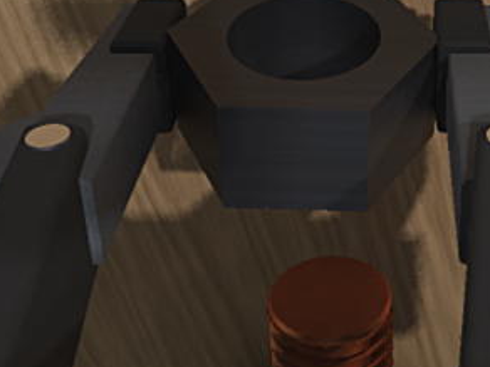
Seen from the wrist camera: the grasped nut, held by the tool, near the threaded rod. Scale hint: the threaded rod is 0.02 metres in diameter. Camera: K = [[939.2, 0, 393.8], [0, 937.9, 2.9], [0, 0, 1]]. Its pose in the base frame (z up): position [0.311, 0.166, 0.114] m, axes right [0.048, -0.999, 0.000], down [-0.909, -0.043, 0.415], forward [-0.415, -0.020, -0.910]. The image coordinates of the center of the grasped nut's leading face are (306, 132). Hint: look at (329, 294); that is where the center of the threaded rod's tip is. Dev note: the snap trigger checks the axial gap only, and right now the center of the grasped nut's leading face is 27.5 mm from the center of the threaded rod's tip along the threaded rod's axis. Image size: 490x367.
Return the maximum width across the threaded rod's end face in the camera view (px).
118 px

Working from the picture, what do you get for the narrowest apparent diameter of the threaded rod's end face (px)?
81 px

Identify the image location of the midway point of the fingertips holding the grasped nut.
(311, 39)

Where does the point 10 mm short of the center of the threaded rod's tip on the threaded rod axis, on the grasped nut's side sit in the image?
(327, 242)

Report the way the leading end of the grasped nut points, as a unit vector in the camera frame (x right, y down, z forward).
[-0.04, 0.85, 0.53]

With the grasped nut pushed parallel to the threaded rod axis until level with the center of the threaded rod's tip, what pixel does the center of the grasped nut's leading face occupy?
(312, 281)

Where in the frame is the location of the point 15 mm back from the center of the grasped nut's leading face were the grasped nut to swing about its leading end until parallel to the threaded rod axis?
(301, 39)

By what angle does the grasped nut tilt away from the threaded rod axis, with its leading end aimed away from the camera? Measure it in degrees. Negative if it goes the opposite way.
7

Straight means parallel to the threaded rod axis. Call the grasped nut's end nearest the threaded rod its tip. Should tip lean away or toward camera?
toward

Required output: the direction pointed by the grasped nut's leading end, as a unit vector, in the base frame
[-0.99, -0.01, -0.13]

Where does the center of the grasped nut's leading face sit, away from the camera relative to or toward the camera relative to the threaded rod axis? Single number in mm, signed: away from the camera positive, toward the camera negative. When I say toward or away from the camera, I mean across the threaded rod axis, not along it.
3.1

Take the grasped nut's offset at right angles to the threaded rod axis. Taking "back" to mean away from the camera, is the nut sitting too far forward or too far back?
too far back

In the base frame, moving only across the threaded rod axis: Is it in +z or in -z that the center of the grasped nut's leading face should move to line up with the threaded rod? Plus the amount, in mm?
+z, 2.8 mm
